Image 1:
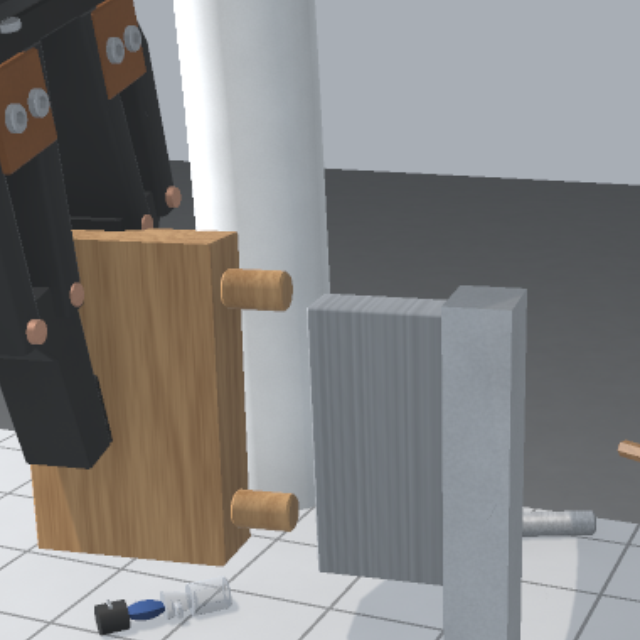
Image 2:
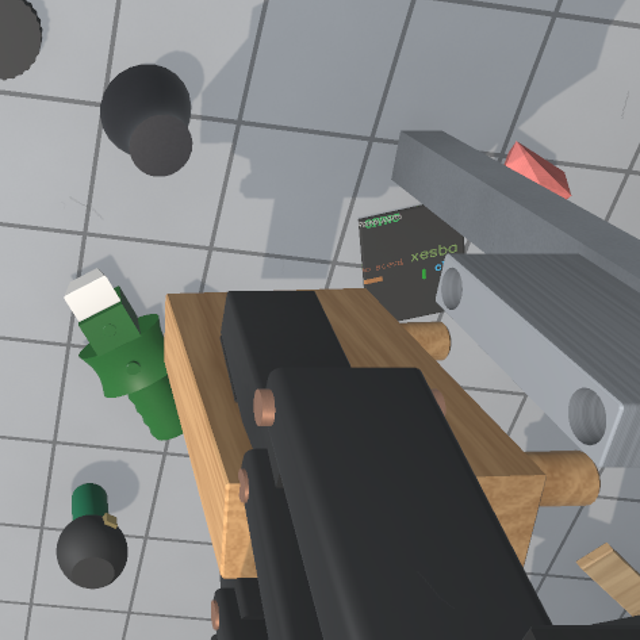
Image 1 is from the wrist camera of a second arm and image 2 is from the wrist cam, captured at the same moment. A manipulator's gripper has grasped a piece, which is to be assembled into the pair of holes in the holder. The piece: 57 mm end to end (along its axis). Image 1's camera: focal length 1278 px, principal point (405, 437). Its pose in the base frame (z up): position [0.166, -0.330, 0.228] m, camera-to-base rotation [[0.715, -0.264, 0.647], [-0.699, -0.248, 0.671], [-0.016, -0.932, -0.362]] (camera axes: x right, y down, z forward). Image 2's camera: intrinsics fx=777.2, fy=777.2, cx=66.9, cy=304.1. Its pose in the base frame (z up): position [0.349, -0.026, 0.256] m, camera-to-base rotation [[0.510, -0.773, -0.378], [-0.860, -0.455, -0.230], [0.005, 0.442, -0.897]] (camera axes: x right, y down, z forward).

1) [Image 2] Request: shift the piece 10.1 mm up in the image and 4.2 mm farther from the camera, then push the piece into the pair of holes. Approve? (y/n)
No. Turn the piece 3 degrees clockwise, as seen from its tail end. Then make that move, and slide it straight in.
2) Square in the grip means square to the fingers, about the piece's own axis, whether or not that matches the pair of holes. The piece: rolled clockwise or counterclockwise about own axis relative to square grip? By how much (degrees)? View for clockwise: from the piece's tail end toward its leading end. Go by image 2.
counterclockwise, 15 degrees
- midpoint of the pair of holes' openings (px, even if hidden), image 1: (321, 435)
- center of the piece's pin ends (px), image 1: (290, 405)
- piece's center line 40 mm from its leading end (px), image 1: (113, 393)
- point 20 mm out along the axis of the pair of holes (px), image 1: (234, 428)
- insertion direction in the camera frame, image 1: [0.97, 0.08, -0.25]
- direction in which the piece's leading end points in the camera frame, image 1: [0.97, 0.07, -0.22]
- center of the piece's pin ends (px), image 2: (502, 398)
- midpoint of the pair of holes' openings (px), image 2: (509, 343)
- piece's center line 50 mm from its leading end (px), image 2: (225, 406)
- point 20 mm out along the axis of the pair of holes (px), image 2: (402, 343)
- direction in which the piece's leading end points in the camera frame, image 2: [1.00, -0.03, -0.01]
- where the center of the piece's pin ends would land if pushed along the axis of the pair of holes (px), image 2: (525, 398)
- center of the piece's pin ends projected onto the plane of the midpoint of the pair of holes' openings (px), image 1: (309, 406)
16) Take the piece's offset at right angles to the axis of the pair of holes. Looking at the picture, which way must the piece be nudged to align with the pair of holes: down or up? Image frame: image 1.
Down
